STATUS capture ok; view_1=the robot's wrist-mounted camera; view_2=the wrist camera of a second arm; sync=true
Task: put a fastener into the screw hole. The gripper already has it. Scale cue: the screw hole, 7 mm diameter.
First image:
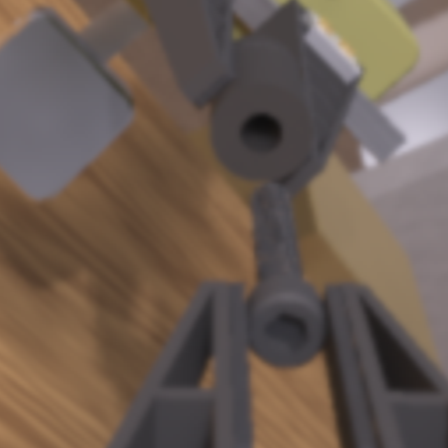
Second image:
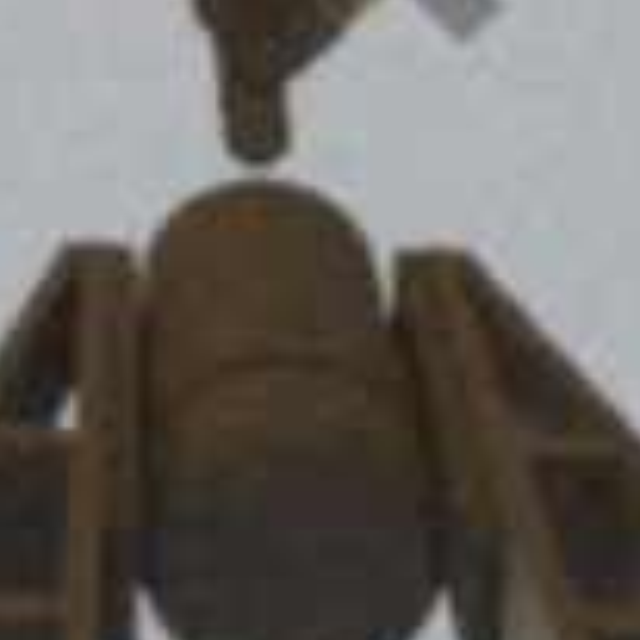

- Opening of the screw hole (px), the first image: (261,133)
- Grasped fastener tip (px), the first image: (270,200)
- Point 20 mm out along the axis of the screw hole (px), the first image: (267,181)
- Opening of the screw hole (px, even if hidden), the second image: (258,291)
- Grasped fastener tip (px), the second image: (258,137)
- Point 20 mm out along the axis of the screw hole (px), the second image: (242,164)
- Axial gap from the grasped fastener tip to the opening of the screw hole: 23.0 mm
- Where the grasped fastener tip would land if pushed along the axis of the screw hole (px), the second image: (278,279)
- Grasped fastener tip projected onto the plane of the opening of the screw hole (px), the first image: (263,142)
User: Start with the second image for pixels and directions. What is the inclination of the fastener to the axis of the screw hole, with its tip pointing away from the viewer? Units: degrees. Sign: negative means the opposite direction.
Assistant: 0
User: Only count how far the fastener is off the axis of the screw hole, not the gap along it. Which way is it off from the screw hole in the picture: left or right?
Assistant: Right
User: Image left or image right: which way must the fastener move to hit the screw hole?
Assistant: Image left
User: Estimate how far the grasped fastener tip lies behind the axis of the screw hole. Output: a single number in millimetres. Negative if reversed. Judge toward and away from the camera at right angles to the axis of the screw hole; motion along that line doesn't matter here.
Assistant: -0.7
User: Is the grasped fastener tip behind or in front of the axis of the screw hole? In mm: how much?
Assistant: 0.7 mm in front
